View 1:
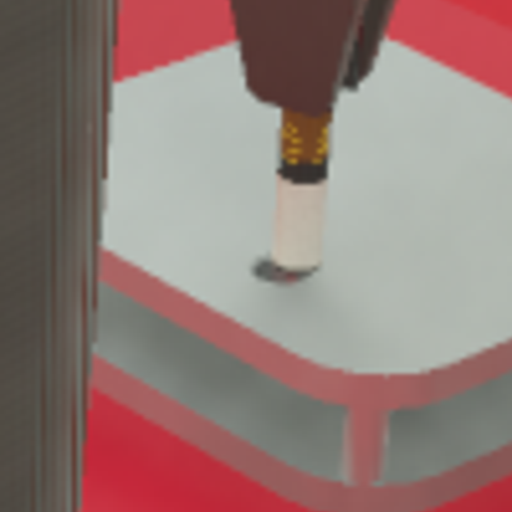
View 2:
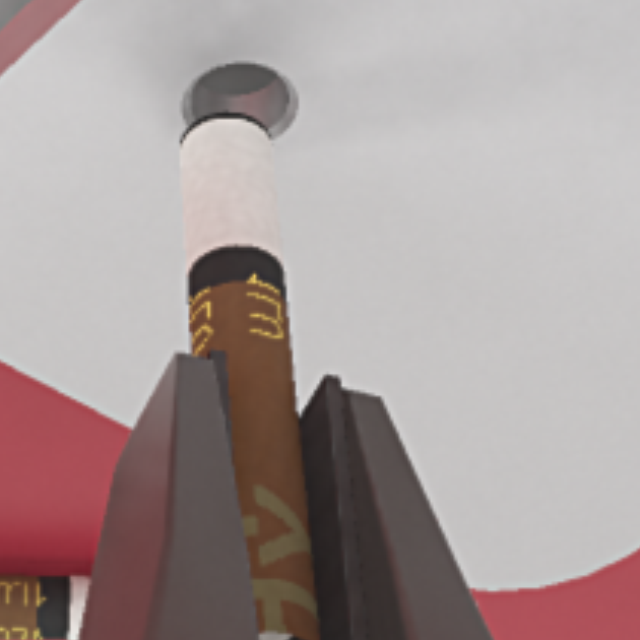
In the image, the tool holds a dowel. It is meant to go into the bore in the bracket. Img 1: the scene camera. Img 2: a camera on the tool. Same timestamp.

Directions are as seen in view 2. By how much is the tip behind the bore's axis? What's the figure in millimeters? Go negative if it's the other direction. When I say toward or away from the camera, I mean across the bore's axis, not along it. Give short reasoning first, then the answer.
View 2: tip at (225, 146), bore at (240, 106)
View 1: tip at (296, 262), bore at (279, 268)
Let g be the gap along the axis, d the offset away from view 2's camera, and s the offset to the right in view 2
s ≈ -1.0 mm
In view 2 it looks 2.3 mm out along the axis: 0.67 g + 0.74 d = 2.3
In view 1 it looks 1.9 mm across the axis (right is positive): 1.0 d - 0.02 s = 1.9
Solving: g = 1.4 mm, d = 1.9 mm
=> +1.9
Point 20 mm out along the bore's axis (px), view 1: (291, 106)
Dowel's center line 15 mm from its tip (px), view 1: (304, 140)
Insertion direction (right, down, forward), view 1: [-0.10, 0.83, 0.55]
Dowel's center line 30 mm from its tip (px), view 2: (256, 548)
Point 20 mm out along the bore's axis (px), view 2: (259, 357)
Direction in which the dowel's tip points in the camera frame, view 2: [-0.07, -0.72, 0.69]
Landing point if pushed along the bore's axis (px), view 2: (224, 130)
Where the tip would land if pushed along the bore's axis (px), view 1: (295, 274)
